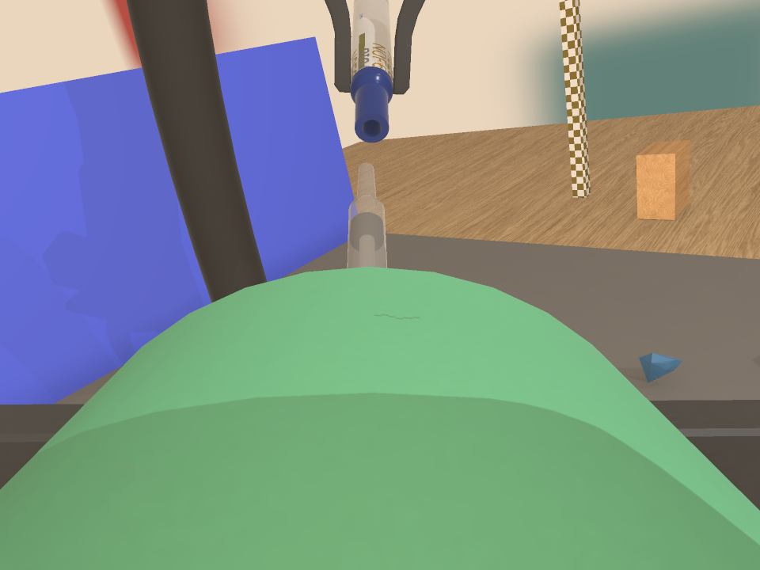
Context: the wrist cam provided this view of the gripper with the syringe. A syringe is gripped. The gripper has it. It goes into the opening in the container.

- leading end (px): (366, 169)
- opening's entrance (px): (371, 128)
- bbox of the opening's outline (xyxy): [362, 120, 381, 136]
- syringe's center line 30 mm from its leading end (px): (366, 235)
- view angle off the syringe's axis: 34°
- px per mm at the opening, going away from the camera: 2.7
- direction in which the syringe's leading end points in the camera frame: [-0.02, -0.73, 0.69]
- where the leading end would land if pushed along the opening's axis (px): (366, 132)
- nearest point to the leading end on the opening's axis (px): (372, 165)
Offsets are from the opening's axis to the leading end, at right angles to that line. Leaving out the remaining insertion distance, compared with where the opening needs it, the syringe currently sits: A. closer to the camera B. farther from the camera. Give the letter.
B
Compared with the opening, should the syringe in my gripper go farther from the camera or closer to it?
It should go closer to the camera.
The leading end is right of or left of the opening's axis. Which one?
left
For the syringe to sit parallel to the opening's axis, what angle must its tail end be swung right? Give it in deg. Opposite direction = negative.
-1
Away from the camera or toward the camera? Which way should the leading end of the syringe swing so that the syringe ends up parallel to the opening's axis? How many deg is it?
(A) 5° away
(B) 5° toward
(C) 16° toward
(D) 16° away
B
